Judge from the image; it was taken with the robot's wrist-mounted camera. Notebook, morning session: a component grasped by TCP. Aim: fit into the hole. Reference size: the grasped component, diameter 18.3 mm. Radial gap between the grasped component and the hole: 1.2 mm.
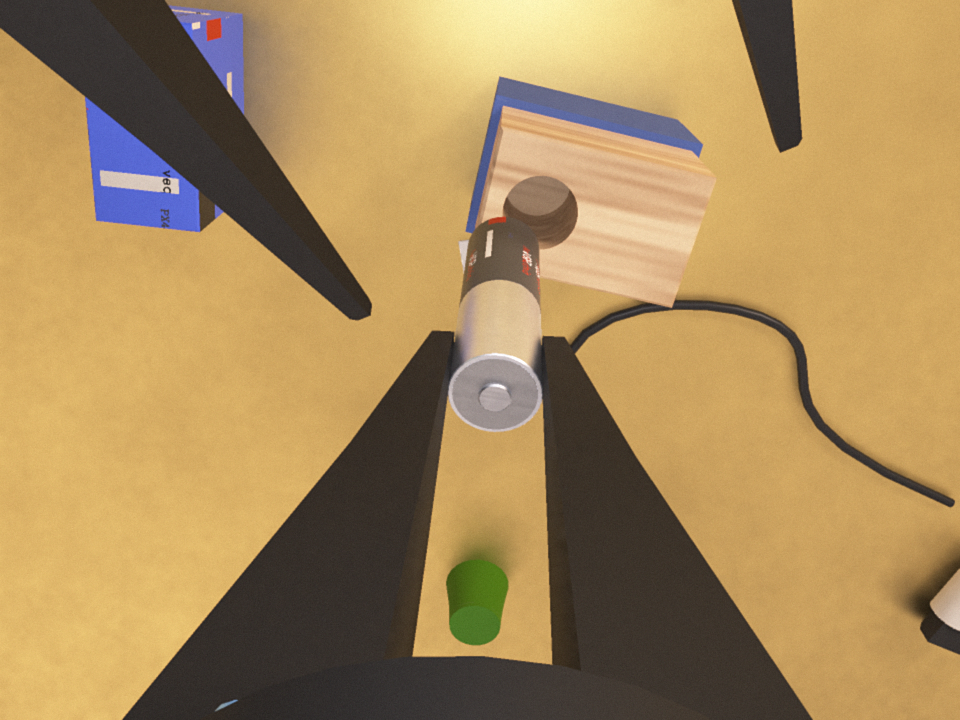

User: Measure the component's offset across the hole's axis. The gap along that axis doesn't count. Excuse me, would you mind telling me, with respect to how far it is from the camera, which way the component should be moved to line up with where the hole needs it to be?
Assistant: Nearer the camera
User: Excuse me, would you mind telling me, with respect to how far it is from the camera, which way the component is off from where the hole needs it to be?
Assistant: Too far from the camera
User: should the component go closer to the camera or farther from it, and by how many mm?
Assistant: closer to the camera, 4 mm
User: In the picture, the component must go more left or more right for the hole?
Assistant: More right
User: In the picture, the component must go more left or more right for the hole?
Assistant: More right
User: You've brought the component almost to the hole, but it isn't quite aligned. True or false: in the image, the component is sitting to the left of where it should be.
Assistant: True
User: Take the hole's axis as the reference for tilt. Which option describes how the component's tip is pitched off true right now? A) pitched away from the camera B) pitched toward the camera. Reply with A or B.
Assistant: B
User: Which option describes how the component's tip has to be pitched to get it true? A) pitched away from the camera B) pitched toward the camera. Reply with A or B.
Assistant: A
